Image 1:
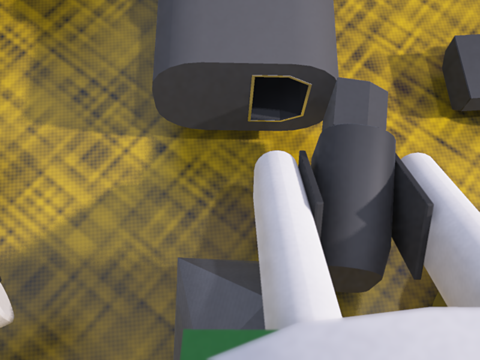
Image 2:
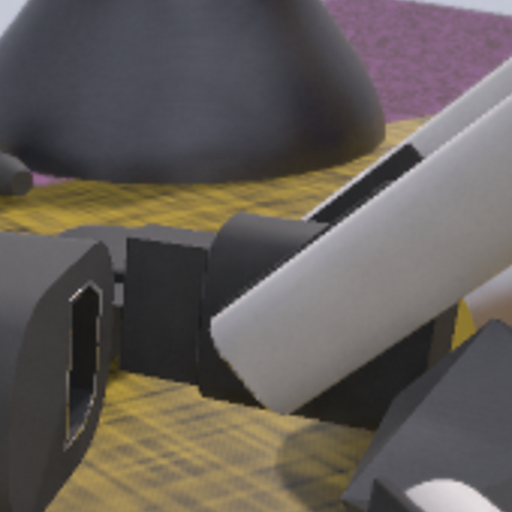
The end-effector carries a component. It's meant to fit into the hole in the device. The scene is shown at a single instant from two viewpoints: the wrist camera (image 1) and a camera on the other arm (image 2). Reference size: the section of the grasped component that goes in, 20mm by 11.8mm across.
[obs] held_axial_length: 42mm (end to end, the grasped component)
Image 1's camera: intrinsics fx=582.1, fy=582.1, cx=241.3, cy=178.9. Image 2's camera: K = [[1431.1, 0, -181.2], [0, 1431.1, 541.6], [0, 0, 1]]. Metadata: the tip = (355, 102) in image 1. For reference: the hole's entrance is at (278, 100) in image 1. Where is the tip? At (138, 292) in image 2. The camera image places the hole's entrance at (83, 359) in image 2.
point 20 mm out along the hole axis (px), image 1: (280, 177)
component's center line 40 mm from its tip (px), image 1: (342, 269)
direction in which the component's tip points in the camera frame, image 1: [0.14, -0.92, 0.37]
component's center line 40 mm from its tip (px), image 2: (424, 340)
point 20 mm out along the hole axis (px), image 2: (229, 378)
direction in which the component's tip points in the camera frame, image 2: [-0.83, -0.24, 0.51]
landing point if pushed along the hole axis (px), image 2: (120, 290)
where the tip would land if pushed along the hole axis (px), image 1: (354, 92)

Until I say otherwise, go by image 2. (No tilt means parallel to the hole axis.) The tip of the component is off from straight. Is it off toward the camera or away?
away

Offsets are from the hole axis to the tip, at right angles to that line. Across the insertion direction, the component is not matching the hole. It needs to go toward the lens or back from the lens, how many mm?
Toward the lens, 14.8 mm.

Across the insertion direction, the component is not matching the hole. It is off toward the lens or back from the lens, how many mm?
Back from the lens, 14.8 mm.

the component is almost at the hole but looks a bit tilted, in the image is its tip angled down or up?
its tip is angled up.

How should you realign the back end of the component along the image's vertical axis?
Tilt it up

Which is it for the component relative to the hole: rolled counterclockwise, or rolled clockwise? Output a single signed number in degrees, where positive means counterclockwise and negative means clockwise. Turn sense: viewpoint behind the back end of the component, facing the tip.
0
